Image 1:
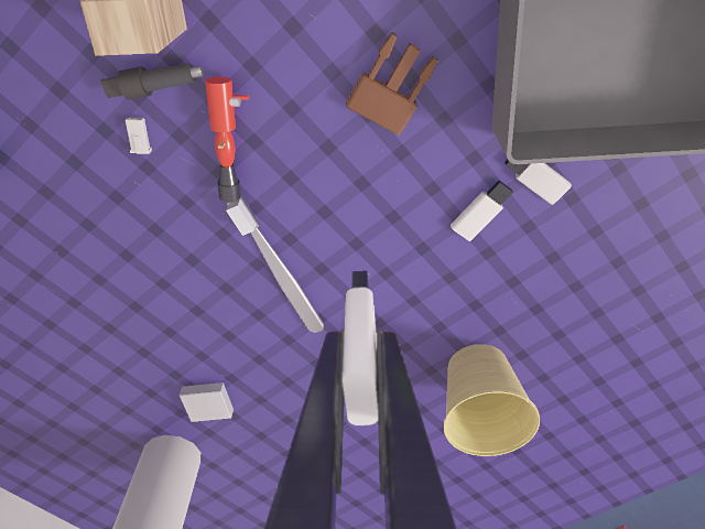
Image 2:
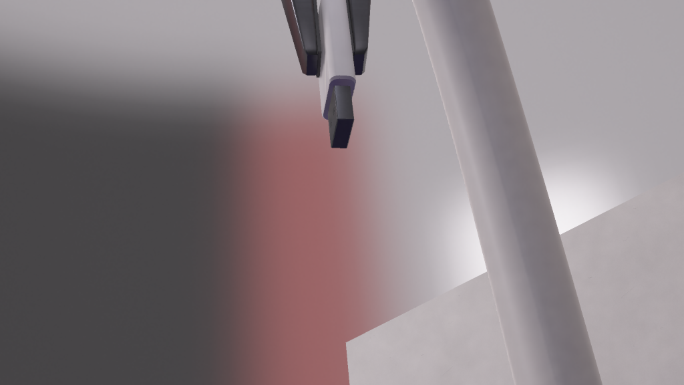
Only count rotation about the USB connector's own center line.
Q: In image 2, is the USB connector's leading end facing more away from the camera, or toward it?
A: Toward
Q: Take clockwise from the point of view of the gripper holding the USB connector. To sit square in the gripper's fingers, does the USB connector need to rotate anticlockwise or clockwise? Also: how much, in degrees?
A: 5° clockwise
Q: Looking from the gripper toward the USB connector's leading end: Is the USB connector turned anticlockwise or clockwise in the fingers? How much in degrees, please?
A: 5° anticlockwise
